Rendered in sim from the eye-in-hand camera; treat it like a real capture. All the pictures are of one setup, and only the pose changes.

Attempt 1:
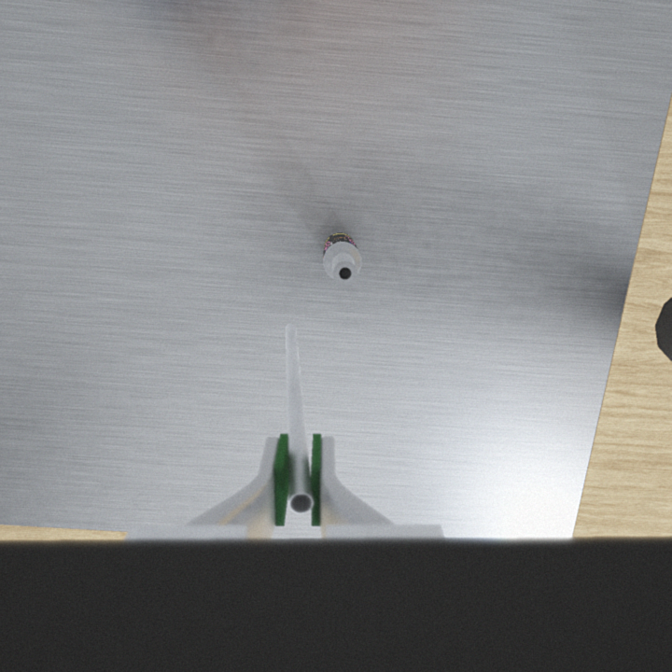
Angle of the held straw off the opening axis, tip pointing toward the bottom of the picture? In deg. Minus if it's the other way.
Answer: 0
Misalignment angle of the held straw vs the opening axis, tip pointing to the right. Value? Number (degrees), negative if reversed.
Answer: -5
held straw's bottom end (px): (290, 328)

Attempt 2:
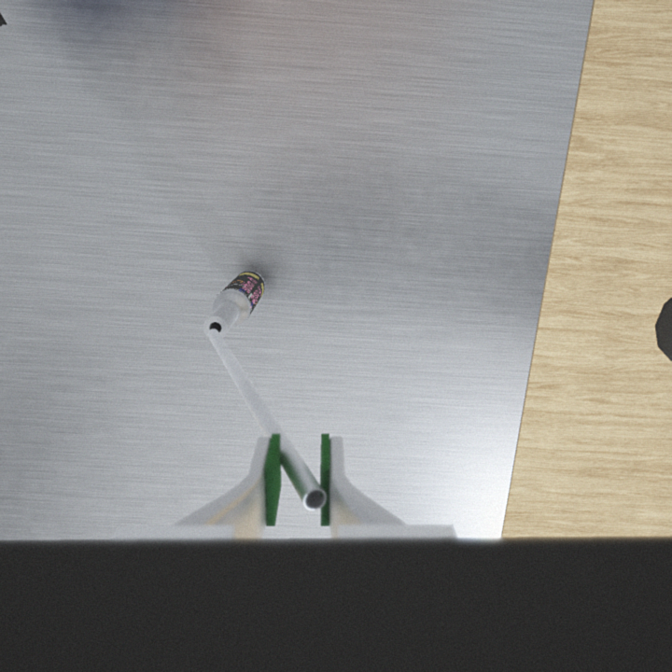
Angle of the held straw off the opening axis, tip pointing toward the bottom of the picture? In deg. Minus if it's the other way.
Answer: 0
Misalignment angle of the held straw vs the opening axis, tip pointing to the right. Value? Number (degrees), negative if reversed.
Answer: -20
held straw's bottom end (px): (213, 334)

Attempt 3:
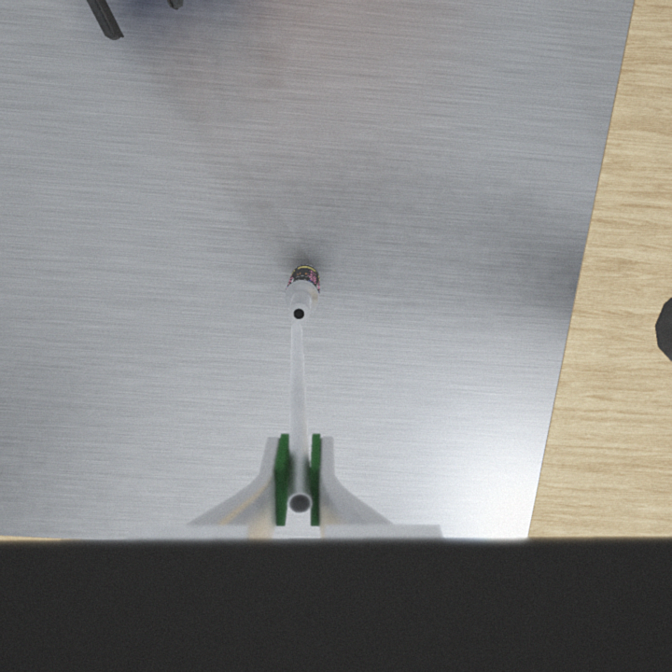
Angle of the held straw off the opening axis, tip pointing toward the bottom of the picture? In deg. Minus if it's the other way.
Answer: 0
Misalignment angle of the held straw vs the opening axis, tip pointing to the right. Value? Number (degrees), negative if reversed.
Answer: -3
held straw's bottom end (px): (296, 328)

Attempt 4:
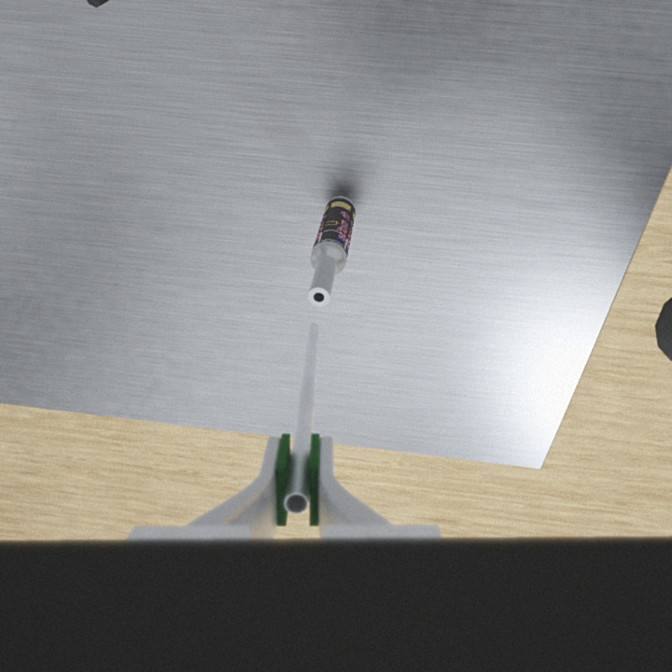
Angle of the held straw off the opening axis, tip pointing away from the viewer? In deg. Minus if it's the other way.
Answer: 21
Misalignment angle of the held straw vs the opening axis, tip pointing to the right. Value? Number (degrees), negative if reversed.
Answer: -2
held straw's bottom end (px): (313, 328)

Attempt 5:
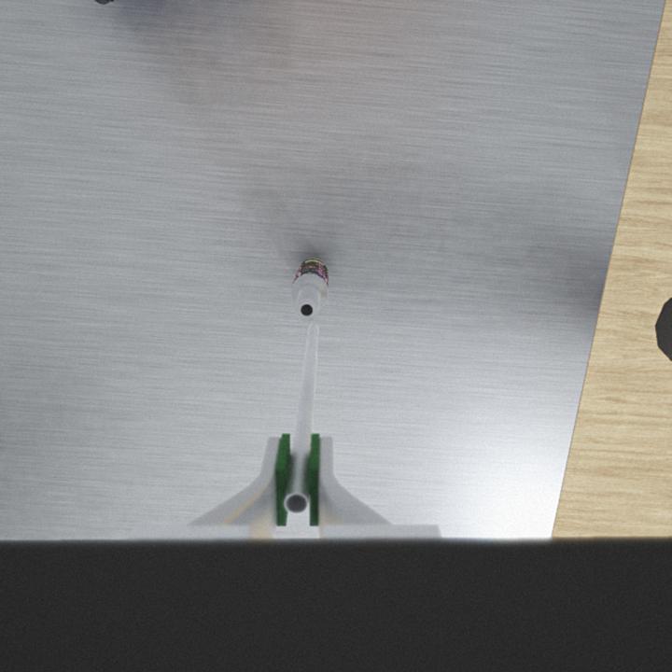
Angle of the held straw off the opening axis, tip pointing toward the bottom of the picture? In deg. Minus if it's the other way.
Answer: 0
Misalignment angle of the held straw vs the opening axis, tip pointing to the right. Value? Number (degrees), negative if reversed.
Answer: 0
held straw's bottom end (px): (313, 328)

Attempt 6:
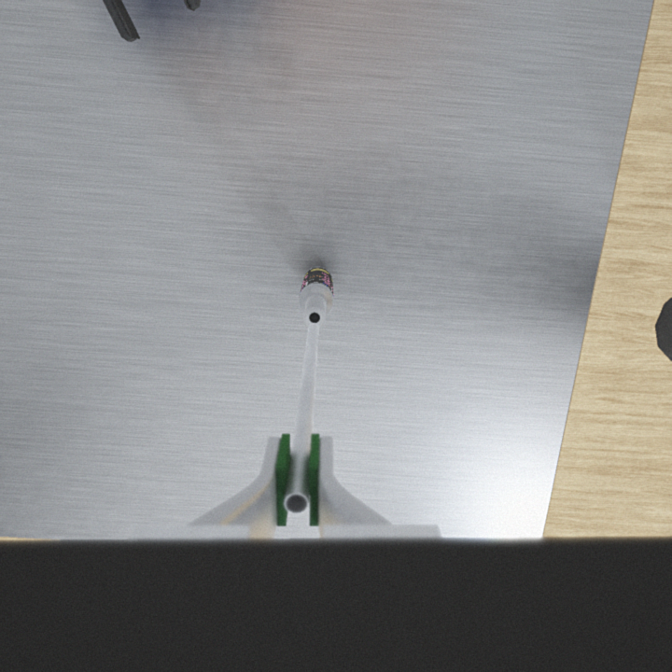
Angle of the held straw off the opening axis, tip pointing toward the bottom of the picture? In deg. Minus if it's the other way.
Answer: 0
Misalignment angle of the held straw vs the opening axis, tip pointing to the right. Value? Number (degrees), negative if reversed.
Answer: 0
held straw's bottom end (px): (313, 328)

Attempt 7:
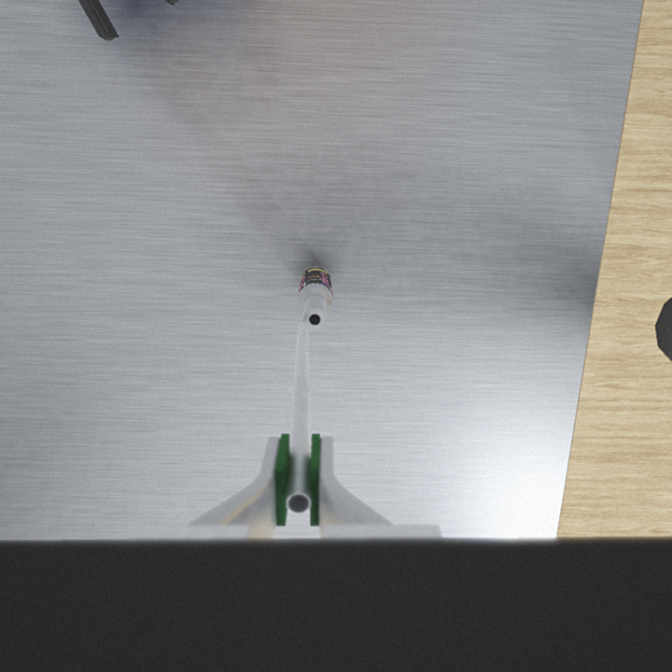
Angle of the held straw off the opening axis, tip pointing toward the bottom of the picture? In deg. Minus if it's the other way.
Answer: 0
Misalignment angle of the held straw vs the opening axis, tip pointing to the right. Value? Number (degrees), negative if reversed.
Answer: -1
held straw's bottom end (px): (302, 328)

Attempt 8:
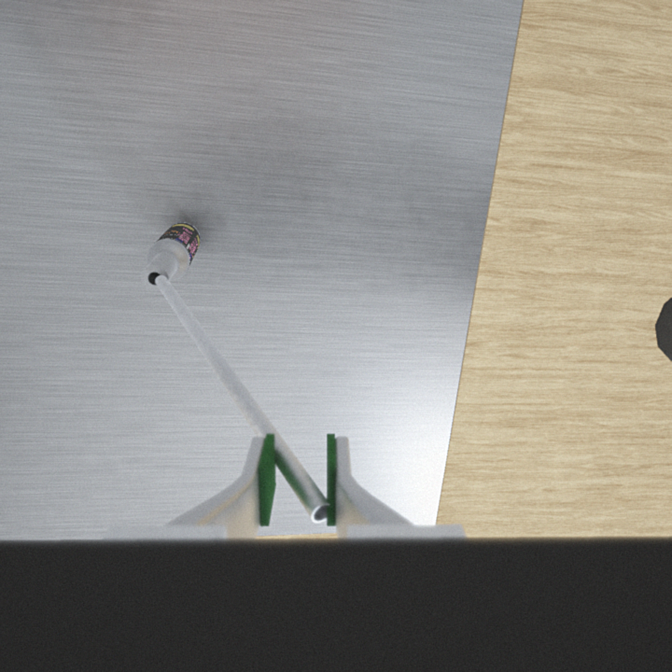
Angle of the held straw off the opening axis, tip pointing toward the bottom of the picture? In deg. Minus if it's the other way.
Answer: -9
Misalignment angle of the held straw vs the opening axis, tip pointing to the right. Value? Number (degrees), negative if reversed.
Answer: -20
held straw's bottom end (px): (161, 280)
